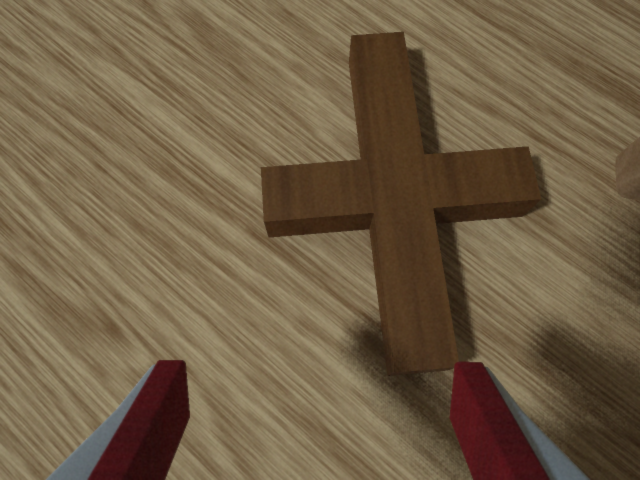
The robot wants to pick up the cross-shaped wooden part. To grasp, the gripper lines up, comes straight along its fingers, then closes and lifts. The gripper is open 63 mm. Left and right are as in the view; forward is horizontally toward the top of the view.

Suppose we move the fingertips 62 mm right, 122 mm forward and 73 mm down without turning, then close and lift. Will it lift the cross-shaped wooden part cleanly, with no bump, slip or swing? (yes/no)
no

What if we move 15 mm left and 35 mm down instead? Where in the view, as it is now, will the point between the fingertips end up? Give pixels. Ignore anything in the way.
(269, 393)

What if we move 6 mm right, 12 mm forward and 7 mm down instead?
(343, 342)
